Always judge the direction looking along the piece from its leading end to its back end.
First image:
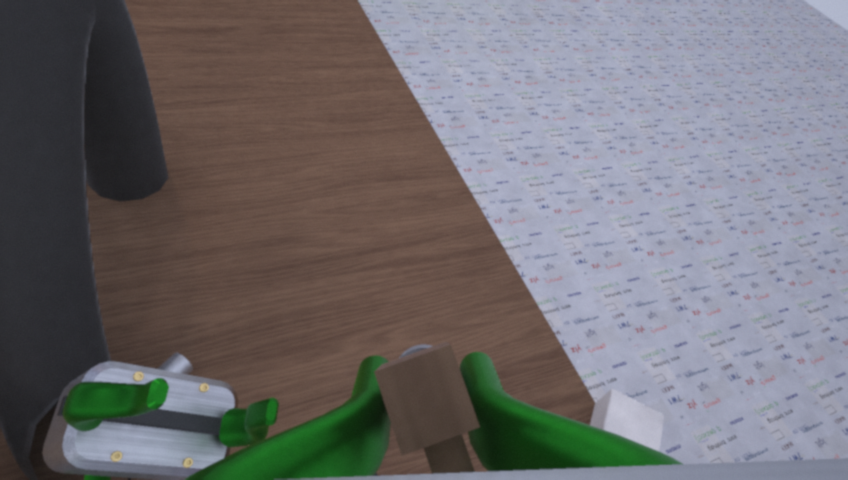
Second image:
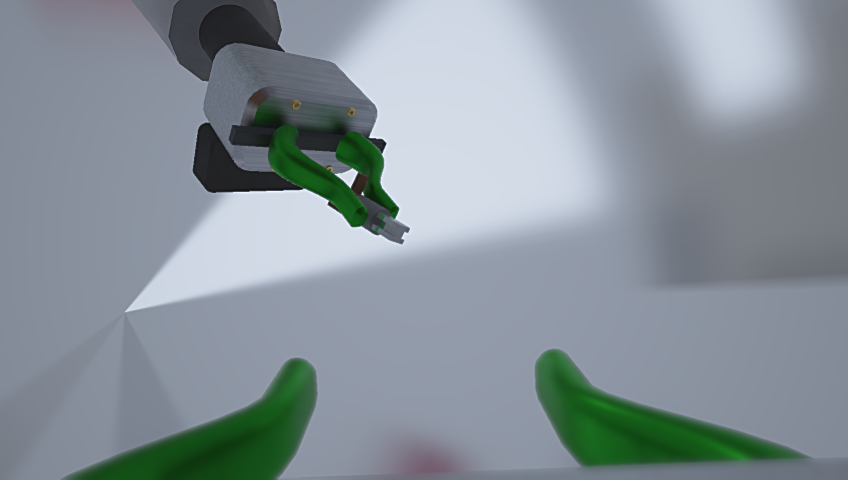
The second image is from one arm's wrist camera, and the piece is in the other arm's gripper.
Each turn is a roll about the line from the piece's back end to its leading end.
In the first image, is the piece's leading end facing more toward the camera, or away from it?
Away

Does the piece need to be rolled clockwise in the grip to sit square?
No

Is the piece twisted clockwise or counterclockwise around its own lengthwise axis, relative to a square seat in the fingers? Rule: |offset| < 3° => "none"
Clockwise
